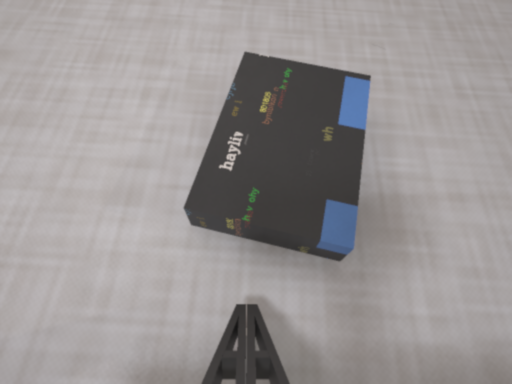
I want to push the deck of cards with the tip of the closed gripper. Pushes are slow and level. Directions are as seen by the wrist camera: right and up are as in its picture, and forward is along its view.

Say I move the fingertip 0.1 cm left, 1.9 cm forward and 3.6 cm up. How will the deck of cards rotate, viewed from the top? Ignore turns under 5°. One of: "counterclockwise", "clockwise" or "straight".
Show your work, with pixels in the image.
The push goes from (246, 312) to (245, 203).
In the image, it goes mostly up.
The center of mass is at (287, 145).
The push's line passes left of the center of mass.
Pushing up, left of the center of mass, turns it clockwise.
Answer: clockwise
